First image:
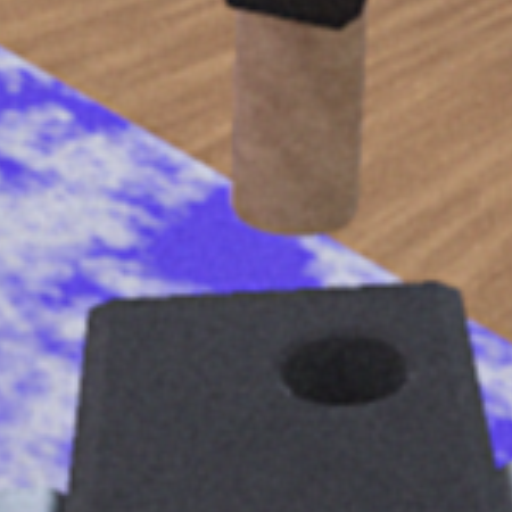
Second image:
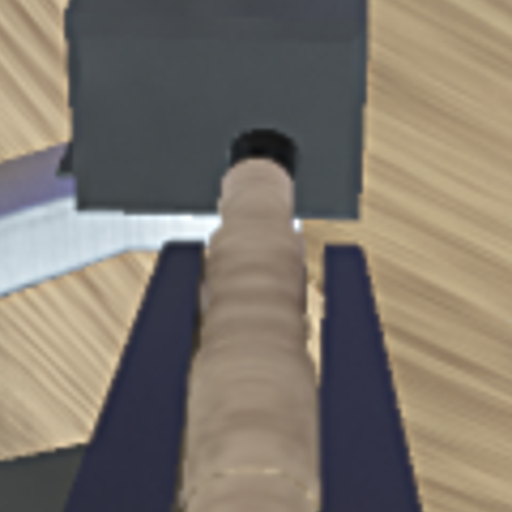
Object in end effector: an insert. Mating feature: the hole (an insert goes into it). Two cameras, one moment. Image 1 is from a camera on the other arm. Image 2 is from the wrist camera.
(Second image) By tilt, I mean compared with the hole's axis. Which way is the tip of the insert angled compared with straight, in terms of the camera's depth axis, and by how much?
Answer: Toward the camera, 4°

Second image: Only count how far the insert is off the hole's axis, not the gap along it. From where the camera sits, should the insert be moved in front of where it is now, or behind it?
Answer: behind

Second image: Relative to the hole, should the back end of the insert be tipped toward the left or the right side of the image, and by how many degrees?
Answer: Toward the left side, 3 degrees

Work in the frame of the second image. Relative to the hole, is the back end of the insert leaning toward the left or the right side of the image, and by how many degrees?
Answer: Toward the right side, 3 degrees
